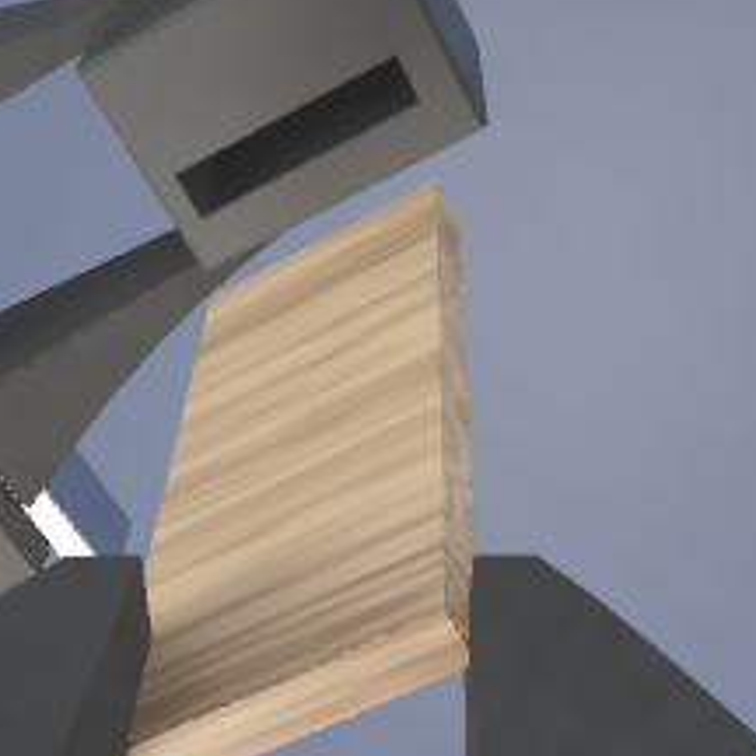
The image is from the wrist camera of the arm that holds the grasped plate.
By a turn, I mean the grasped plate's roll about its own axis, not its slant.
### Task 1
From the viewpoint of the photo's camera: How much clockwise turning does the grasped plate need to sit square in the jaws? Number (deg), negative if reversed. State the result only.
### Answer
29
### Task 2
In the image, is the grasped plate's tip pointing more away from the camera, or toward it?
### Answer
Away
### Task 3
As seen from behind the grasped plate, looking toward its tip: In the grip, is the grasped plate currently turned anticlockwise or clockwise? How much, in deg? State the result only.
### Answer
Anticlockwise, 29 deg
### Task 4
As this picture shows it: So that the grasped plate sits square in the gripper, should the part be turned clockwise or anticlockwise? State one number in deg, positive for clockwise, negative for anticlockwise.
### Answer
29
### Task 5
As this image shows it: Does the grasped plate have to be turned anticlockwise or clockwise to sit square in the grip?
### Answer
Clockwise
